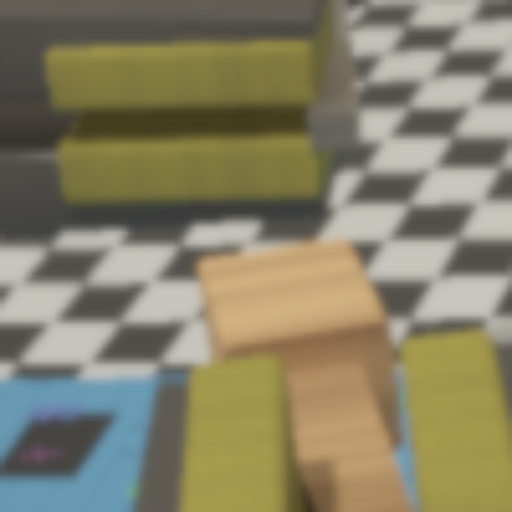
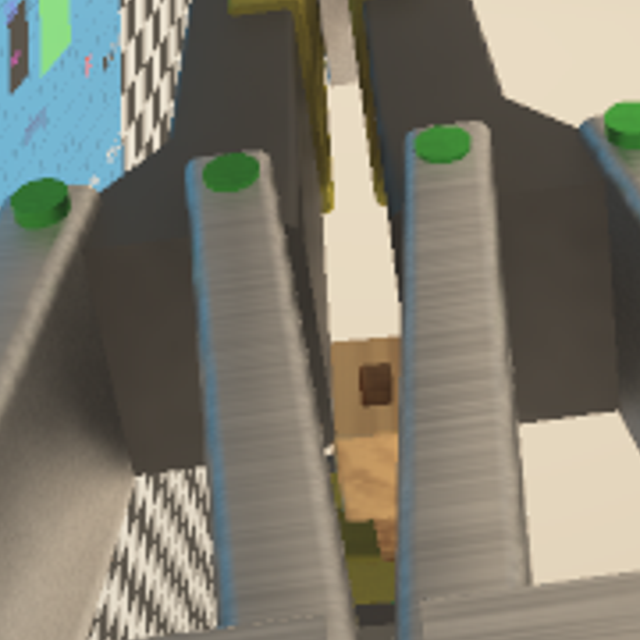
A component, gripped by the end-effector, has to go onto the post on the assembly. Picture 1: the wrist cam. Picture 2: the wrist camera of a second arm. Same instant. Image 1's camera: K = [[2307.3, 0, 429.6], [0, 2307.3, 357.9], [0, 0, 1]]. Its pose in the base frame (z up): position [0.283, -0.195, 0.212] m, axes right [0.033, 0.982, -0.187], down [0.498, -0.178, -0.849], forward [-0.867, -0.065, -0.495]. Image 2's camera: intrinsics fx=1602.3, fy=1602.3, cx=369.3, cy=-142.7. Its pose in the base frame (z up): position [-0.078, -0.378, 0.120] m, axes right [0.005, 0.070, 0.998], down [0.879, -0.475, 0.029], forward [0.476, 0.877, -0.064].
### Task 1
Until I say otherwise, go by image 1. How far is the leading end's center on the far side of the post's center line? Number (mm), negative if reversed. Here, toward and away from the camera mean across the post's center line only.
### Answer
+2

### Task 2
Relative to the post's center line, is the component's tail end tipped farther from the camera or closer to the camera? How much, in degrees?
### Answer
0 degrees

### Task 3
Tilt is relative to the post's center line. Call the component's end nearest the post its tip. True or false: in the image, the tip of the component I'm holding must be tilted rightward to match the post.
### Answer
True

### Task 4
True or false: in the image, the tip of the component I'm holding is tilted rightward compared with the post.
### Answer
False
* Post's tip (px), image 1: (335, 131)
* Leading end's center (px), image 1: (281, 309)
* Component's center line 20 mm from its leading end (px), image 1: (313, 394)
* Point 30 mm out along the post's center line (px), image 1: (342, 223)
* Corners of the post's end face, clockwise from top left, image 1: (308, 116), (360, 113), (362, 147), (310, 150)
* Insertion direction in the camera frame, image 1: [-0.06, -0.40, 0.91]
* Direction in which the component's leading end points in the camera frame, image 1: [-0.20, -0.40, 0.90]
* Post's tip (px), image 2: (343, 69)
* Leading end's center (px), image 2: (376, 384)
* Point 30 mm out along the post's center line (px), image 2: (369, 247)
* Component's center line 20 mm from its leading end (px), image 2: (387, 464)
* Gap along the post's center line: 48 mm
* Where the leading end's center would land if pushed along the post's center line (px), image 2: (334, 104)
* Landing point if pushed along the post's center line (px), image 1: (279, 148)

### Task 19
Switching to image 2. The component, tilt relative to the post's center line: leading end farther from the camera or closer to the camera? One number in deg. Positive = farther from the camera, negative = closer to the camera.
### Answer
-8

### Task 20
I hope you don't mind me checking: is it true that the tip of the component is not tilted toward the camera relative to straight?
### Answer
No
